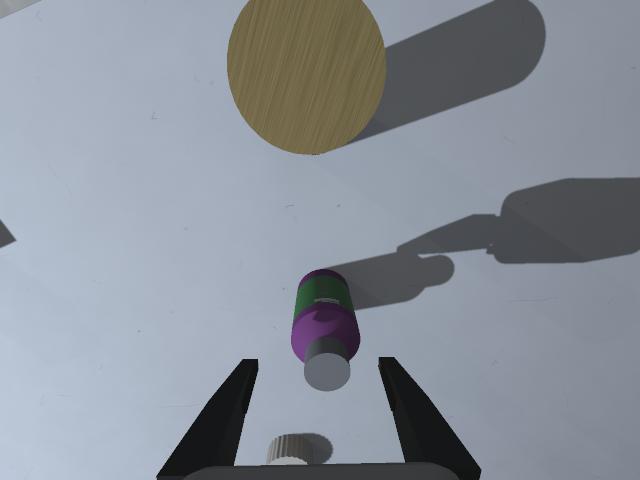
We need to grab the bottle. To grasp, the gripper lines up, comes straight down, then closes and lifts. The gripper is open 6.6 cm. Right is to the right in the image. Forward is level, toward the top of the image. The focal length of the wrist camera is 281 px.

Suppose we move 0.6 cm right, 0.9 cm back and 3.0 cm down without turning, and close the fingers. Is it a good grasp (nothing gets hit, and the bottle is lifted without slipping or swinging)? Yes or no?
Yes

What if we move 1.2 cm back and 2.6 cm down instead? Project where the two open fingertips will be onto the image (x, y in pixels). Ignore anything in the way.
[267, 349] and [368, 348]

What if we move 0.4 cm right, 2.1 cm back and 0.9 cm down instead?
[270, 382] and [379, 380]
